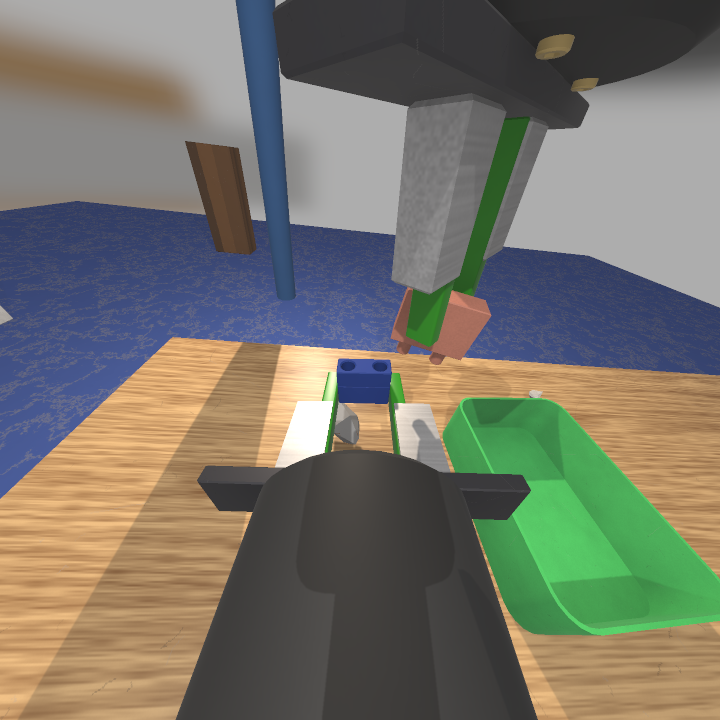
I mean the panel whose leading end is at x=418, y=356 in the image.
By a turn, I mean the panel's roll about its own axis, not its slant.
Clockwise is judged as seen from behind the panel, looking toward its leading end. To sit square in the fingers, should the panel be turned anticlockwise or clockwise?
Clockwise

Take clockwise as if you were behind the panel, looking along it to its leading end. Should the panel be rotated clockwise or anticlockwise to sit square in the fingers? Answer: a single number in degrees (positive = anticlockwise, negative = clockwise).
-29
